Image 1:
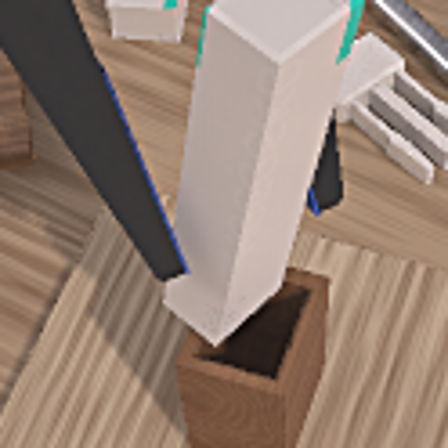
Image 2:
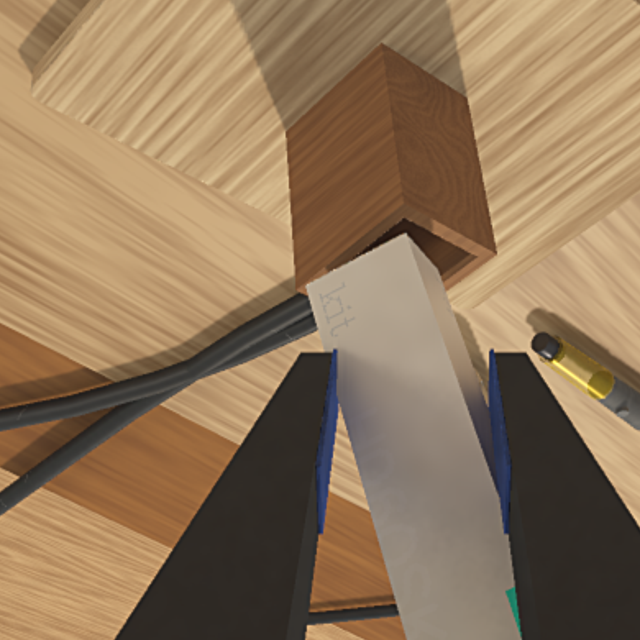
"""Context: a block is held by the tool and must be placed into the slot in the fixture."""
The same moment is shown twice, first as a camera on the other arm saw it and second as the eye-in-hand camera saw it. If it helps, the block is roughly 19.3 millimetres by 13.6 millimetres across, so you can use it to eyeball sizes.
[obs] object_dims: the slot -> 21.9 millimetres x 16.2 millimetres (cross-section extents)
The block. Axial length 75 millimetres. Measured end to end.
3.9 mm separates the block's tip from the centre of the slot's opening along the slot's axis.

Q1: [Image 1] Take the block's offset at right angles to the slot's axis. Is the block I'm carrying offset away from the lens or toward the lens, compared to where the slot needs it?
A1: It's offset away from the lens.

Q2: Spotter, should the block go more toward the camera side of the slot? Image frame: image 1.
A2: Yes

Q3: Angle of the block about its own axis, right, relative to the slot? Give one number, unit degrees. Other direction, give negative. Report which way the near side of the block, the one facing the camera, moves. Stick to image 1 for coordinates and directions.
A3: -21

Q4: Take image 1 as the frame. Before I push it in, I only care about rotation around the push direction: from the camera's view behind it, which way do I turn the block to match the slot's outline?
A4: Counterclockwise

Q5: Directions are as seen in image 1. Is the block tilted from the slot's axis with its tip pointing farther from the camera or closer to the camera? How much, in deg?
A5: closer, 1°

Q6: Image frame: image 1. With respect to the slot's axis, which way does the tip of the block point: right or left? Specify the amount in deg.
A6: left, 10°

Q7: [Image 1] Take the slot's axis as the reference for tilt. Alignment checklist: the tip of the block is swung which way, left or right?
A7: left

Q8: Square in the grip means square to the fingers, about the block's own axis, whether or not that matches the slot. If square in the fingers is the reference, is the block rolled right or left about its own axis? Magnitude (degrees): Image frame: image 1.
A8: right, 25°

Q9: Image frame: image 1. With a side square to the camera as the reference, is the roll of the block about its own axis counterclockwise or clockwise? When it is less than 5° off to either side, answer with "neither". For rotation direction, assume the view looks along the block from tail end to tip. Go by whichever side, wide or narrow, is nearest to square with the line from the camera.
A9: clockwise
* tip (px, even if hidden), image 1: [221, 297]
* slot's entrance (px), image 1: [254, 319]
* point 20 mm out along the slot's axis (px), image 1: [251, 263]
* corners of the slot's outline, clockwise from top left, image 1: [234, 264], [310, 286], [275, 377], [196, 354]
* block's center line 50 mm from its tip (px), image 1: [260, 122]
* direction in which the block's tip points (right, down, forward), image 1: [-0.16, 0.49, 0.86]
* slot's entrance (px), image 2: [396, 272]
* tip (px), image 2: [371, 274]
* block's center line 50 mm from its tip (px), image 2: [456, 535]
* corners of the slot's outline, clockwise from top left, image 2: [321, 287], [404, 221], [471, 257], [388, 318]
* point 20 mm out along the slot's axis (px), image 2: [408, 366]
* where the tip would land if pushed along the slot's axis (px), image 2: [369, 256]
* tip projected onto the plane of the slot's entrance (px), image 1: [222, 308]

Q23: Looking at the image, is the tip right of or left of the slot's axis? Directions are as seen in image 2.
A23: left

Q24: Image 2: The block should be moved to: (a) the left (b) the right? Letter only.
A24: b
